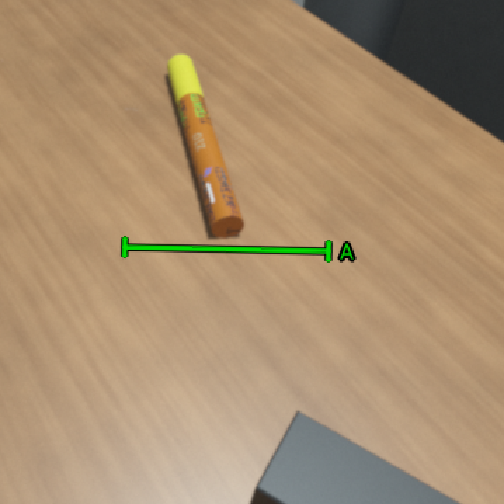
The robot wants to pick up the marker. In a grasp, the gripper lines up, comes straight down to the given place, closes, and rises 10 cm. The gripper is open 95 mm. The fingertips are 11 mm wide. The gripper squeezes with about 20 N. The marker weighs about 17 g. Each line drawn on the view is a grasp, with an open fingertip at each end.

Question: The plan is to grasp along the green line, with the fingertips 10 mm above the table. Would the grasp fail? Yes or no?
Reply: Yes
